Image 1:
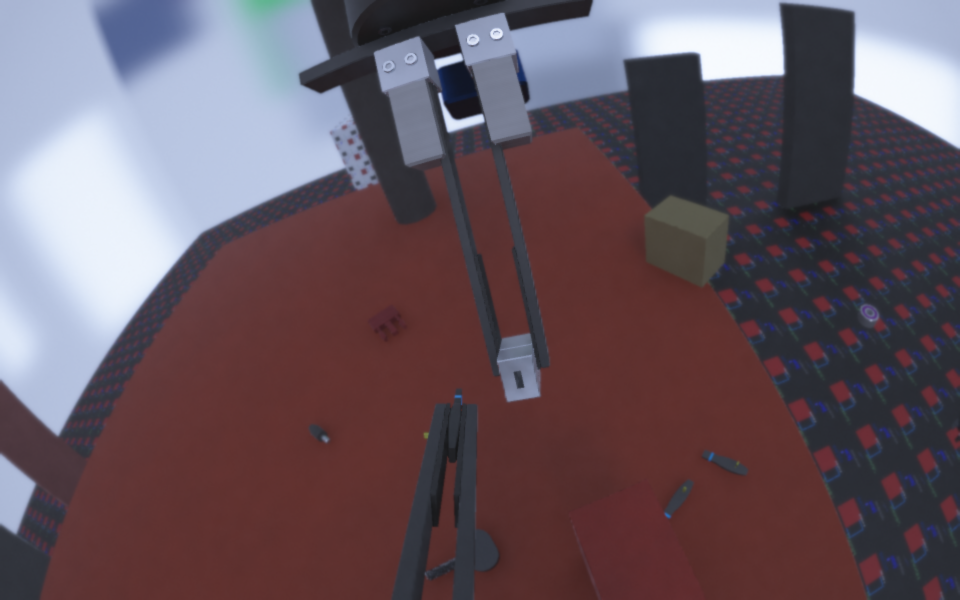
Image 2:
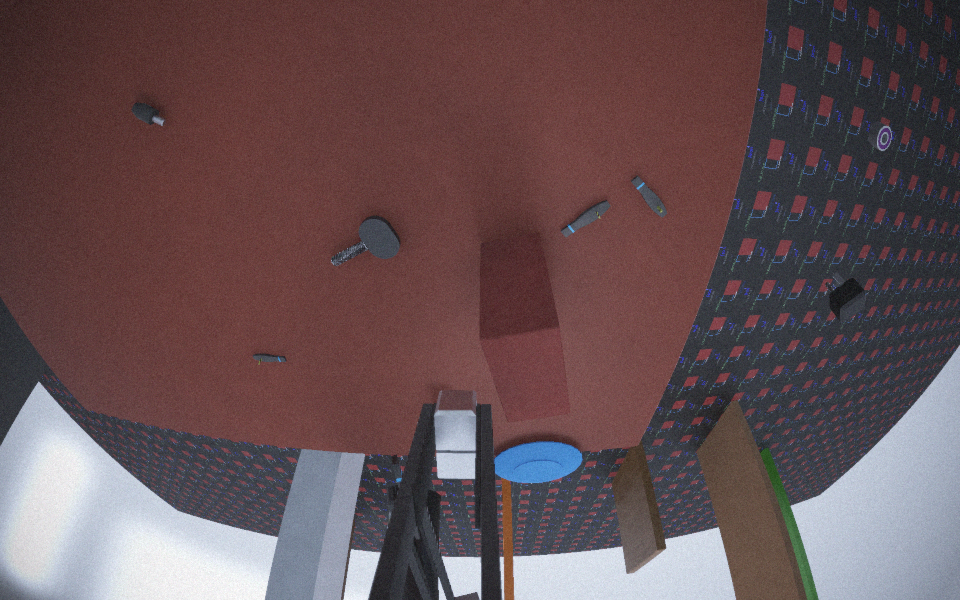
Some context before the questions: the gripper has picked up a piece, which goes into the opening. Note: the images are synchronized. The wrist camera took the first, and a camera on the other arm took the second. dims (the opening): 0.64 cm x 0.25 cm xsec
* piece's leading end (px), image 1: (459, 396)
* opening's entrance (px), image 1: (519, 379)
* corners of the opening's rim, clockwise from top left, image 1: (513, 371), (520, 370), (524, 387), (517, 388)
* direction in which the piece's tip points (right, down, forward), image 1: [0.00, -0.20, 0.98]
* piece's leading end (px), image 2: (394, 459)
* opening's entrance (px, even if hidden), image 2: (458, 464)
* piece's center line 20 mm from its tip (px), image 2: (407, 503)
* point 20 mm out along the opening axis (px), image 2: (459, 509)
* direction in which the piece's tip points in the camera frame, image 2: [-0.13, -0.97, -0.21]
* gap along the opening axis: 0.4 mm
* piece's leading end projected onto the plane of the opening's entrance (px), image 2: (394, 458)
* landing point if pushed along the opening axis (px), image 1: (459, 395)
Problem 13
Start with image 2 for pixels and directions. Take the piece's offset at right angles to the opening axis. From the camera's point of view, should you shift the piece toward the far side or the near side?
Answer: The near side
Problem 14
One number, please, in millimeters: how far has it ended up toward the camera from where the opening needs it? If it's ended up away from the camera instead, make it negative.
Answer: -5.7 mm
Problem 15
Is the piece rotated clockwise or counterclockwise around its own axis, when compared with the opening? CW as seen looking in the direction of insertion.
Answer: clockwise
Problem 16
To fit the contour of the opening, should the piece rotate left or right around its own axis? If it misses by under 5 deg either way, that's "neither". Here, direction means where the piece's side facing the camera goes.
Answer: left
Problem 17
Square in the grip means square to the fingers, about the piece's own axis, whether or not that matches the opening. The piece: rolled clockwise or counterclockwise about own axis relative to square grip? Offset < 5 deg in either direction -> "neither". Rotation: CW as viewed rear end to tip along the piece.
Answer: neither
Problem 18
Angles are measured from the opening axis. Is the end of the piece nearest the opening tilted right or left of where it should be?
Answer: left
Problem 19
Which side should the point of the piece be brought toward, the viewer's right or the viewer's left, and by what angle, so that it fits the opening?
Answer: The viewer's right, 7.5°
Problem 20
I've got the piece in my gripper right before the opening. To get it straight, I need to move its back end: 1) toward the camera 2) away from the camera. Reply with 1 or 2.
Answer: 2
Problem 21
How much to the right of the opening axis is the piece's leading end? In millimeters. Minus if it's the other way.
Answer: -20.7
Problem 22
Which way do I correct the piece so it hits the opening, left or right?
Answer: right
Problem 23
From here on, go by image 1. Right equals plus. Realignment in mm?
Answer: 18.2 mm
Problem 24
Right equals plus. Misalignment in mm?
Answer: -18.2 mm
